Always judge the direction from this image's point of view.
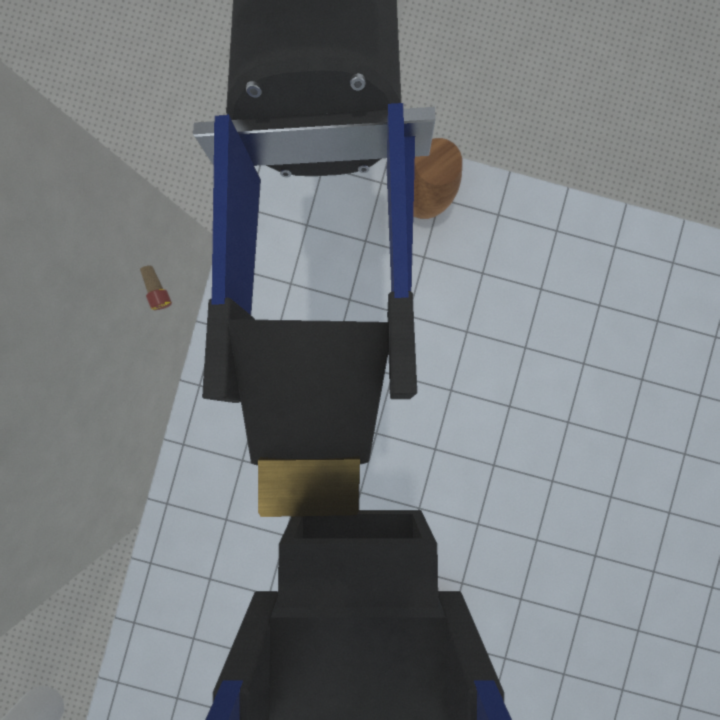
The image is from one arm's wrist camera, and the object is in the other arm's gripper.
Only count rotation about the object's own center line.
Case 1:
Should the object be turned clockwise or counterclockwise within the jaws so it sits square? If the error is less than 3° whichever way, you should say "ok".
clockwise
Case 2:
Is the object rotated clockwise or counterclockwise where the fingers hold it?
counterclockwise
